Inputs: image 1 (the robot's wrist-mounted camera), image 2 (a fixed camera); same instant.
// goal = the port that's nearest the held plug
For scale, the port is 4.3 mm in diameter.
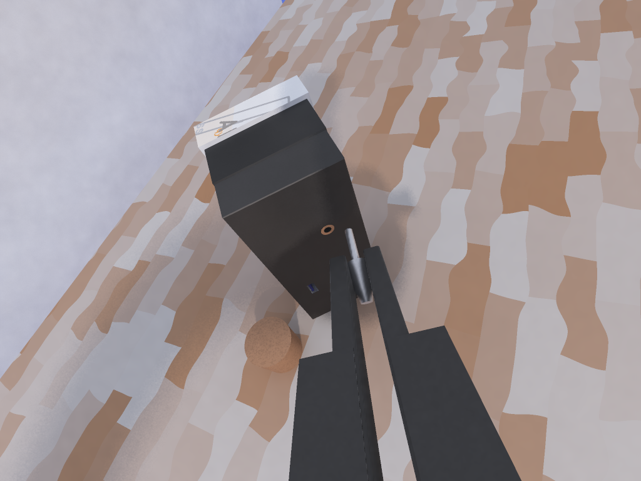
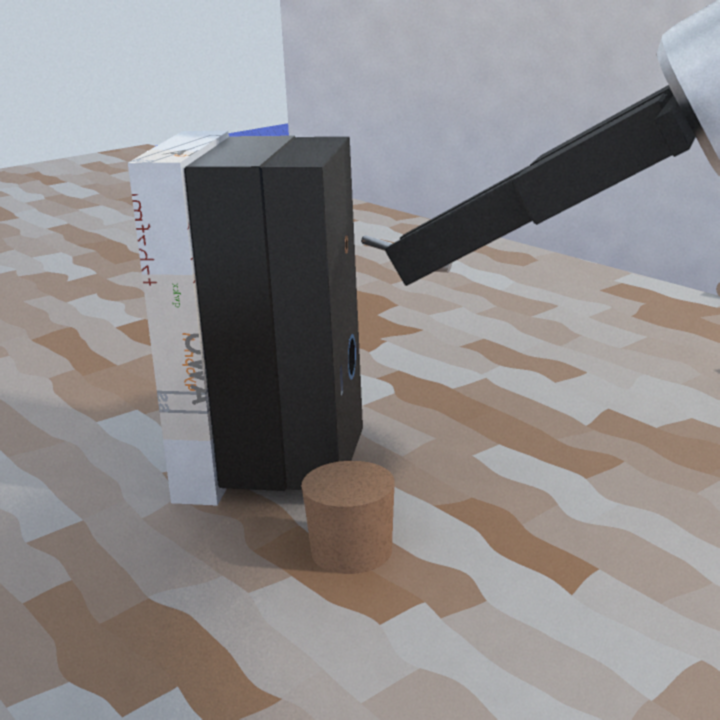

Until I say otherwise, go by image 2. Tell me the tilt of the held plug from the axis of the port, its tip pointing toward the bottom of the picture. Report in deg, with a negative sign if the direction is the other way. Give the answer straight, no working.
-16
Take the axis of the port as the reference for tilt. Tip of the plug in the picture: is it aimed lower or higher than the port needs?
higher
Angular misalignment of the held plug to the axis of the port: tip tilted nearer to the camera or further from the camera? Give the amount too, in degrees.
Further, 8°
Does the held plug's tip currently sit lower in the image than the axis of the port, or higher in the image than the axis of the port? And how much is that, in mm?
Higher, 2.3 mm
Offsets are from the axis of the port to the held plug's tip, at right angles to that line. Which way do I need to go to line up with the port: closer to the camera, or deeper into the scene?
Closer to the camera.
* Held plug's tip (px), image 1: (347, 229)
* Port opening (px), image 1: (327, 229)
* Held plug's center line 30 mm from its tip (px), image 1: (362, 284)
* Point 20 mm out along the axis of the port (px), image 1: (342, 258)
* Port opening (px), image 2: (346, 244)
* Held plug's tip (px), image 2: (362, 239)
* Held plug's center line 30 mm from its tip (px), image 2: (429, 259)
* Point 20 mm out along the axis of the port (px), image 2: (394, 244)
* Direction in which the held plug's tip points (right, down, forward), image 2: [-0.91, -0.31, 0.26]
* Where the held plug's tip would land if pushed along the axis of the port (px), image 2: (350, 239)
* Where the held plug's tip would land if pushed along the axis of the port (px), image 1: (344, 222)
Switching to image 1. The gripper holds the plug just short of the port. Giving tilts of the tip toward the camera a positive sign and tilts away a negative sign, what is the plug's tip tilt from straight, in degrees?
+13°
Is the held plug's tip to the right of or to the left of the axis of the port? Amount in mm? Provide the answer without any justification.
Right, 9.6 mm
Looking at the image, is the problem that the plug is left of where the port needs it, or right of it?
It's right of it.
